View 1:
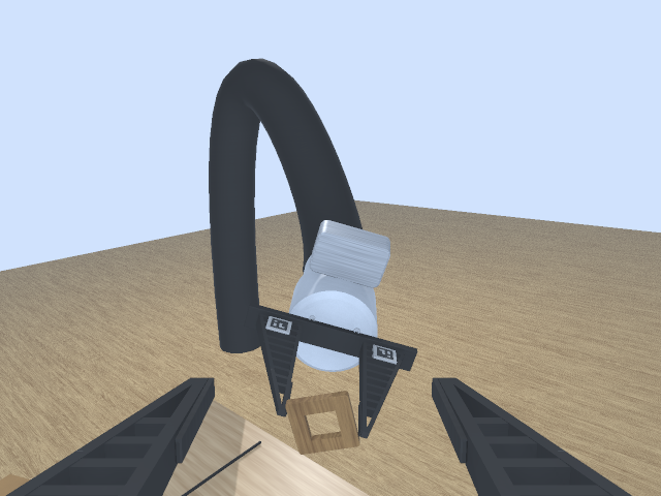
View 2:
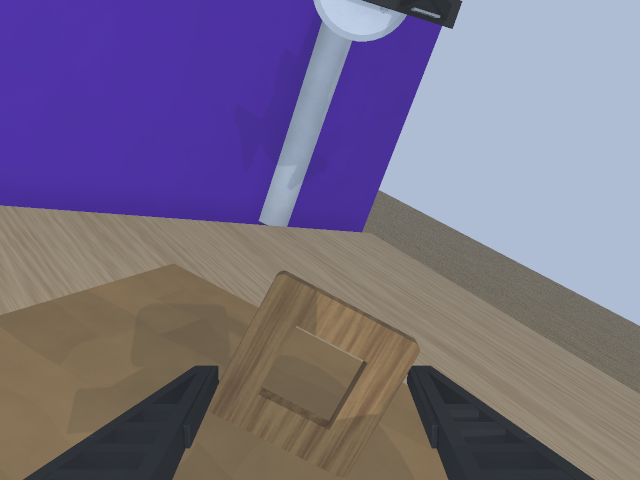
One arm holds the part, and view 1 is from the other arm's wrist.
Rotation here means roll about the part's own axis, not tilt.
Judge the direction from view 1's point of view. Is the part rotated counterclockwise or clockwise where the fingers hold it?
Counterclockwise

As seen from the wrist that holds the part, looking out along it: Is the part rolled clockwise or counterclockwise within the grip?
Clockwise

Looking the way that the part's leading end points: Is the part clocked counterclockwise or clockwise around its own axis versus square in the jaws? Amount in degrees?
28° clockwise
